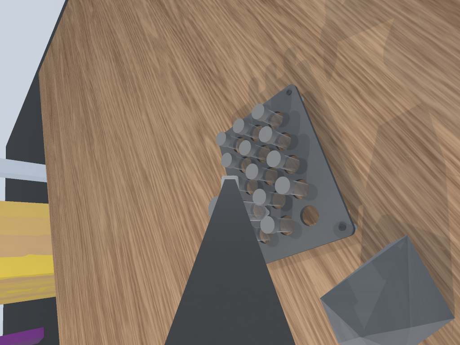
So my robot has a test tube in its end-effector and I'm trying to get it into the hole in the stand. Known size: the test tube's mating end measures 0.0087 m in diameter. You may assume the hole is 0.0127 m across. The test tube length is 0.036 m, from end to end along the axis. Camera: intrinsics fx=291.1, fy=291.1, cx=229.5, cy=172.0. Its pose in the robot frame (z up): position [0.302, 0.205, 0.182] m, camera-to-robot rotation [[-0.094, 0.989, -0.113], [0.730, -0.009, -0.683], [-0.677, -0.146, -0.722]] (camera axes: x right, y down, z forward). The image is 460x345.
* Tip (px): (267, 212)
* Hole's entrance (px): (309, 215)
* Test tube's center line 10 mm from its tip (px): (255, 211)
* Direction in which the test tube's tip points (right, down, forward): [0.67, 0.14, 0.73]
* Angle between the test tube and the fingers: 52°
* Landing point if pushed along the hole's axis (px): (310, 216)
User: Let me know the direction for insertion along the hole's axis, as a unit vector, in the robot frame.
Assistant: [0.00, 0.00, -1.00]
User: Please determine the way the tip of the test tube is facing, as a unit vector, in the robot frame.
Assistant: [0.00, -0.01, -1.00]
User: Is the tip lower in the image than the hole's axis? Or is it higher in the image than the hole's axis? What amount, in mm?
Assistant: 0 mm
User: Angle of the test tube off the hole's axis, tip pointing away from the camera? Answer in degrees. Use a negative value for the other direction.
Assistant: +1
